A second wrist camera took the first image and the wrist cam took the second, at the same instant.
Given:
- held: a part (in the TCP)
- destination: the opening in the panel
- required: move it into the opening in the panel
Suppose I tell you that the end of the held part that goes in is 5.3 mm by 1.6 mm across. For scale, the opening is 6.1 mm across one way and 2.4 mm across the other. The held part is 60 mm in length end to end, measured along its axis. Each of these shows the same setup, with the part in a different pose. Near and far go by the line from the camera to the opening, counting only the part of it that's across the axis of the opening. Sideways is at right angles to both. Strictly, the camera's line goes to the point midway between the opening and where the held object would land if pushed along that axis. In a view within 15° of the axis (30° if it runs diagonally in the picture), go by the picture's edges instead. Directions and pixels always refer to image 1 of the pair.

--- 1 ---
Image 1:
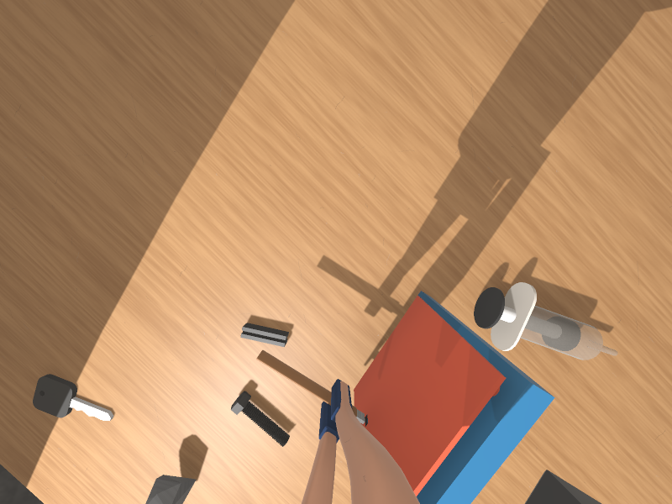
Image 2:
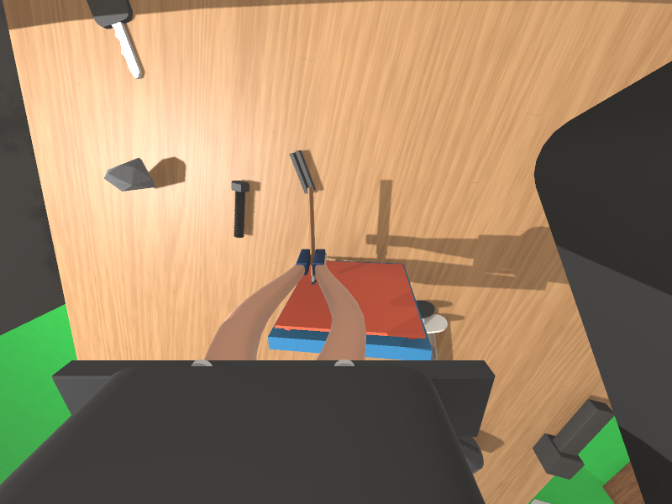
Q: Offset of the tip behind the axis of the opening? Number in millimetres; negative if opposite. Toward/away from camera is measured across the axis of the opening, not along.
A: 0
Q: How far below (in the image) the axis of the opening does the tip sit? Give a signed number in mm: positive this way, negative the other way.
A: 0
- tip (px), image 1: (363, 418)
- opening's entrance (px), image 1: (366, 420)

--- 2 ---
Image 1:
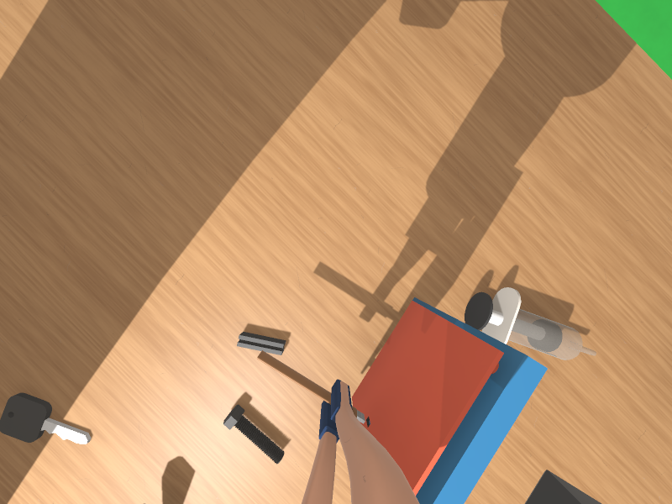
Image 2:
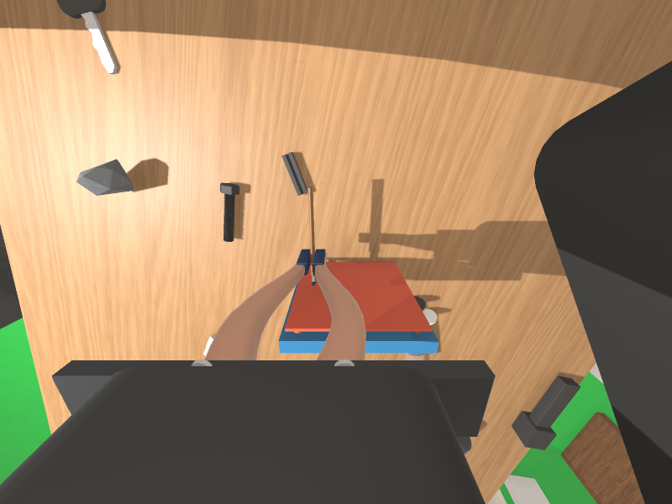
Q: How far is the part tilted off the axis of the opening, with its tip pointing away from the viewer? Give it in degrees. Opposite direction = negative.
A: 0
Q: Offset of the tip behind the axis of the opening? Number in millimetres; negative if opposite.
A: 0
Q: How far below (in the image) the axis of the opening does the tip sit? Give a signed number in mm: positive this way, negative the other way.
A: 0
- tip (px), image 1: (363, 418)
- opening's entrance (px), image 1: (368, 421)
